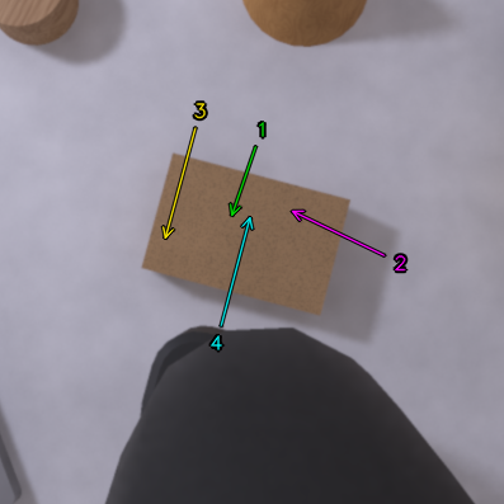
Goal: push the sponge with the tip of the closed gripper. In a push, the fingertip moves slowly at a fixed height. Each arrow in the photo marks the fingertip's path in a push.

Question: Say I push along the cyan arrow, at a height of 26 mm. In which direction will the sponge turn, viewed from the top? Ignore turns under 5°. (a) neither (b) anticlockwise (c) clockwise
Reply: a

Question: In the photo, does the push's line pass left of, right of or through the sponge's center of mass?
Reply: Through it
